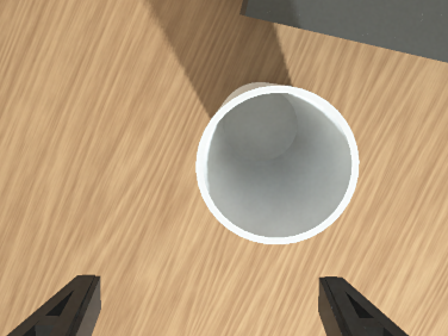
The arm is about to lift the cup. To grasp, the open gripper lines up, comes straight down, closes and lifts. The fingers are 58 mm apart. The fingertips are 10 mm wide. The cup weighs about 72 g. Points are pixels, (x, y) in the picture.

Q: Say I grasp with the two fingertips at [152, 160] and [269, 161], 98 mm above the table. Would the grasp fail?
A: Yes
